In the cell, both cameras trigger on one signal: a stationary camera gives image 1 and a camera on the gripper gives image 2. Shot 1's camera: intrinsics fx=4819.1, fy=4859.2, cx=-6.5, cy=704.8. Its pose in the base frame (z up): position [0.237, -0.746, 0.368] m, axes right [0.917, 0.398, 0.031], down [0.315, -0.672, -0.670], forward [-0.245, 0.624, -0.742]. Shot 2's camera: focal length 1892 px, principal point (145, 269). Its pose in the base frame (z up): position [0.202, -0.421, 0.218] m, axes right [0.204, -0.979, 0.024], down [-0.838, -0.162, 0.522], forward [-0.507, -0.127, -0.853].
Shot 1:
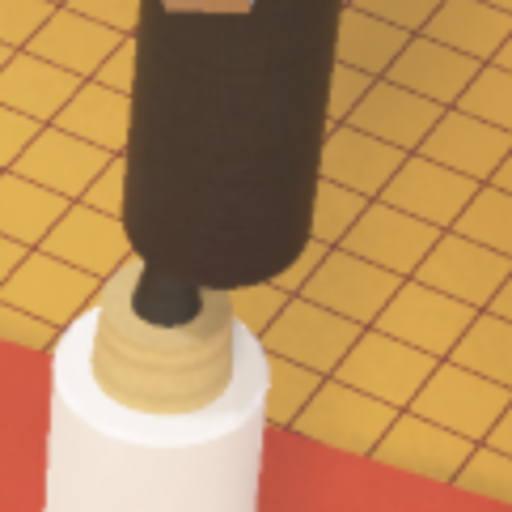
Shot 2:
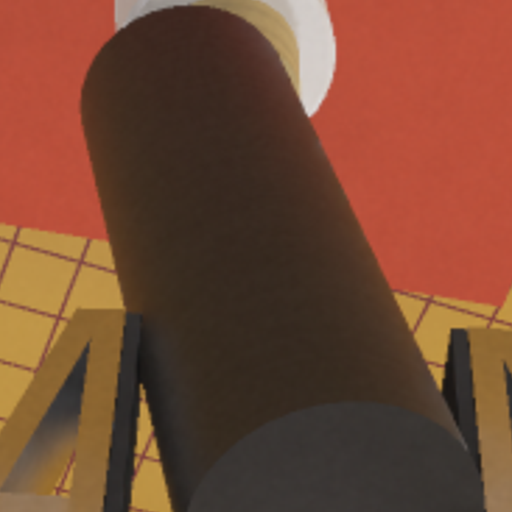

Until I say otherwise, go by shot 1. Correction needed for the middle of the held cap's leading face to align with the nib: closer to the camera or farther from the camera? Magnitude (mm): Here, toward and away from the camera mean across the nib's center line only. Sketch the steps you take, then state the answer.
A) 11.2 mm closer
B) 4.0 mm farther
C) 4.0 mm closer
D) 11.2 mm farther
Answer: Shot 1: leading end at (216, 218), nib at (169, 259)
Shot 2: leading end at (184, 101), nib at (235, 127)
Let g be the gap along the axis, d the offset away from shot 1's camera, and s the offset to the right in shot 1
s ≈ 3.8 mm
In shot 1 it looks 3.9 mm out along the axis: 0.74 g + 0.68 d = 3.9
In shot 2 it looks -3.9 mm across the axis (right is positive): -1.0 d + 0.03 s = -3.9
Solving: g = 1.6 mm, d = 4.0 mm
=> C

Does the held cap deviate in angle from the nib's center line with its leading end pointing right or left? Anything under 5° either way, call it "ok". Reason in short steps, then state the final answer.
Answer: Leading end at (216, 218)
20 mm back along its center line: (234, 61)
If it were straight, that would be at (231, 43)
The difference has a component of 3.6 px right
At about 11.67 px/mm, that's 3.6 / 11.67 = 0.3 mm
Its back end leans asin(0.3 / 20) = 1° that way, so its leading end points left
=> ok
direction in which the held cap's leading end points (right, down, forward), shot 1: [-0.04, 0.59, 0.81]
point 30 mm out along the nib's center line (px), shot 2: (263, 324)
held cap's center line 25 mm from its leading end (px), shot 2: (236, 249)
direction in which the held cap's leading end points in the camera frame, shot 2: [-0.13, -0.49, 0.86]
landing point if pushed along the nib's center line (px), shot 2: (183, 92)
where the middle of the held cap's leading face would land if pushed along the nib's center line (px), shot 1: (215, 232)

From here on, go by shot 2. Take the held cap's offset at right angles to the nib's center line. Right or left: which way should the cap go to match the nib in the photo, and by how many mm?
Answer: Right, 4.0 mm

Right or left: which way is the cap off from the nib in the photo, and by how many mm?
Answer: Left, 4.0 mm
